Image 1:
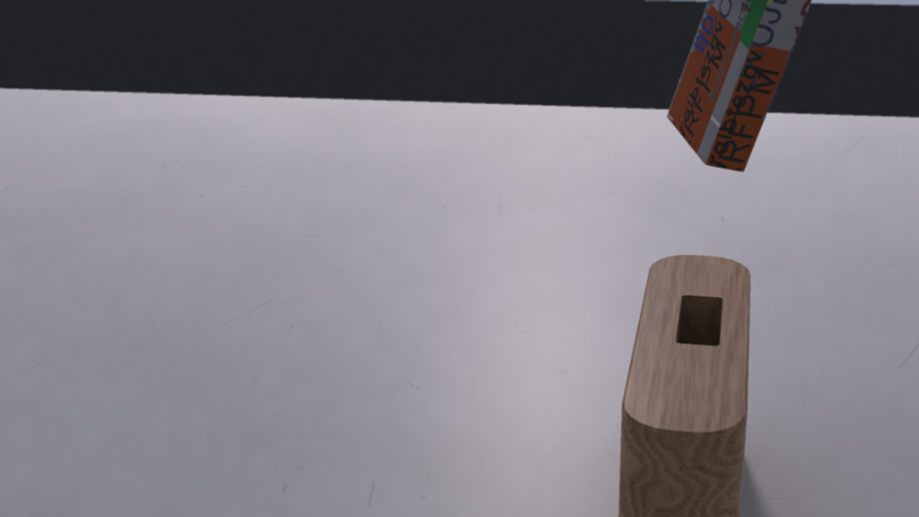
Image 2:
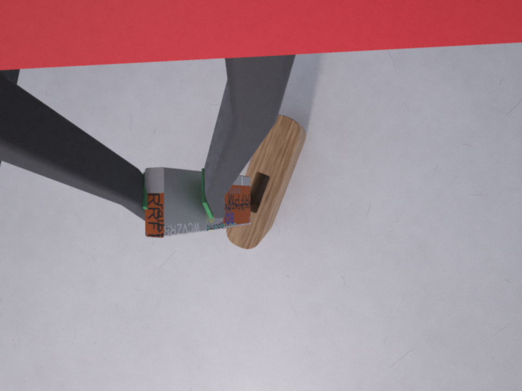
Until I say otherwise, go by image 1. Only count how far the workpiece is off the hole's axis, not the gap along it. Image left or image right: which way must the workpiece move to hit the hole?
Image right

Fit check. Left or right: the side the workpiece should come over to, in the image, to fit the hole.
Right

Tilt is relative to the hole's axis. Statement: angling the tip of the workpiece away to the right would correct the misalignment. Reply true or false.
true

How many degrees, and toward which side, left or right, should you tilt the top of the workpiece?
17 degrees, left

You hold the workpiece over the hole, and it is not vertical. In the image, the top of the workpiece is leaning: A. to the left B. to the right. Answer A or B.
B

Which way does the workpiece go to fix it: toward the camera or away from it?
Away from the camera, 1.0 mm.

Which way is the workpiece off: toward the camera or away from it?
Toward the camera, 1.0 mm.

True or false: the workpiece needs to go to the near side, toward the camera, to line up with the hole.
False
